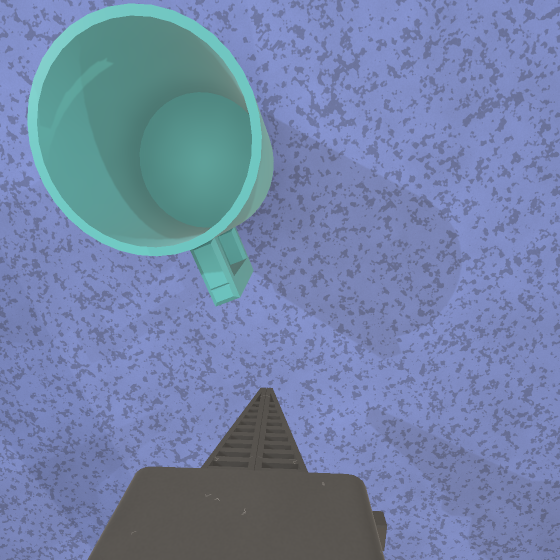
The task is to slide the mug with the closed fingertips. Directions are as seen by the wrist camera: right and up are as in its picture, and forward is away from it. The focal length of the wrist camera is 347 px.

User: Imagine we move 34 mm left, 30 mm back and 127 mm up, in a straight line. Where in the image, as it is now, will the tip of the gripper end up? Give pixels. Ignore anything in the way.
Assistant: (189, 135)

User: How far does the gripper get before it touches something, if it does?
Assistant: About 52 mm

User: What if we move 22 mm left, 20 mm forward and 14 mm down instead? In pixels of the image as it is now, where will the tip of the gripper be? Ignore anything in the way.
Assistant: (231, 407)

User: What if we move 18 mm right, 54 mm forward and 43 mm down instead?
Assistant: (296, 432)

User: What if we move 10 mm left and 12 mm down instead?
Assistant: (248, 418)
